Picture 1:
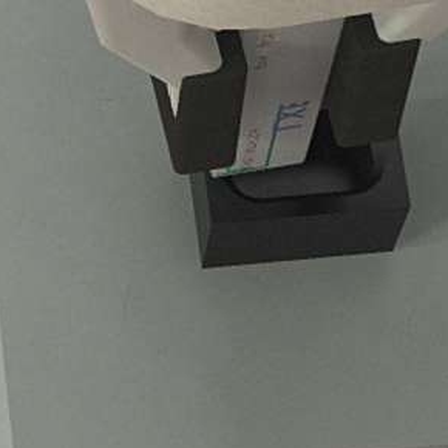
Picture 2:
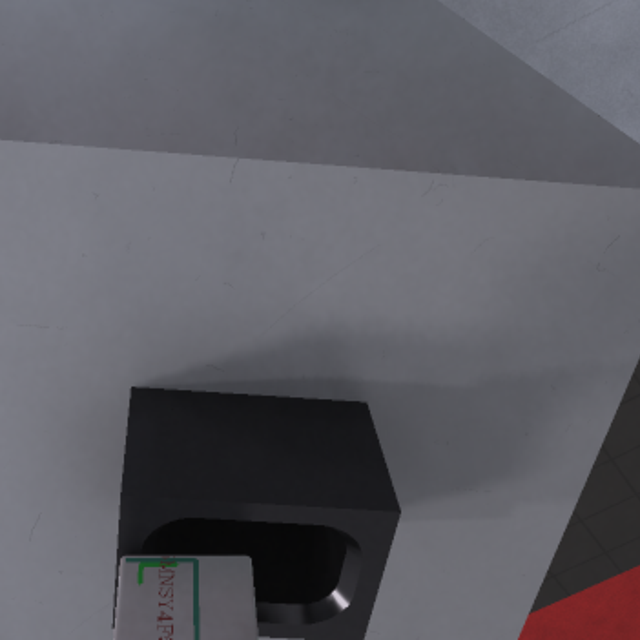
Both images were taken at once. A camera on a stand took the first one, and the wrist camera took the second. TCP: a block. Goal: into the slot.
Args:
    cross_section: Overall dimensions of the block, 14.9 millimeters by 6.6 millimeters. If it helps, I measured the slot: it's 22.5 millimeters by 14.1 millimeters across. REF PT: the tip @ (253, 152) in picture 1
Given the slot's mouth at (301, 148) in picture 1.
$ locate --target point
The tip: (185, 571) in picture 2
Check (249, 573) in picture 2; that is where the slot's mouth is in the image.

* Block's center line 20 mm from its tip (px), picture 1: (267, 94)
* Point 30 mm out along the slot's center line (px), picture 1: (326, 59)
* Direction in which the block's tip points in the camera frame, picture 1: [-0.01, 0.31, 0.95]
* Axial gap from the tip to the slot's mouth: 0.2 mm
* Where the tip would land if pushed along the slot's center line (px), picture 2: (185, 569)
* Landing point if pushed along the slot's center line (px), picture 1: (253, 152)

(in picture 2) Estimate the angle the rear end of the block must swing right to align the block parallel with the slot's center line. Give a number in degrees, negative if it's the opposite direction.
0

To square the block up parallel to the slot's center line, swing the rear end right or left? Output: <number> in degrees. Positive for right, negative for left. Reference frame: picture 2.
0

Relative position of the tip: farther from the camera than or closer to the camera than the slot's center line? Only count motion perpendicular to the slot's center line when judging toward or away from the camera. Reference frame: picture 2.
Closer

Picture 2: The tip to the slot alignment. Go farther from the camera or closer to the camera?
Farther

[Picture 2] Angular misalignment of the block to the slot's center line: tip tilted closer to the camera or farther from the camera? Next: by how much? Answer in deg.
0°

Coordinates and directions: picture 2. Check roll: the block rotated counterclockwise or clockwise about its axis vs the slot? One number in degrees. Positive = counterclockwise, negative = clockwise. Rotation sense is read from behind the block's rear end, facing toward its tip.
5

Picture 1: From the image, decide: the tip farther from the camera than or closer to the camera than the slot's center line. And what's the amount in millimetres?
2.6 mm closer
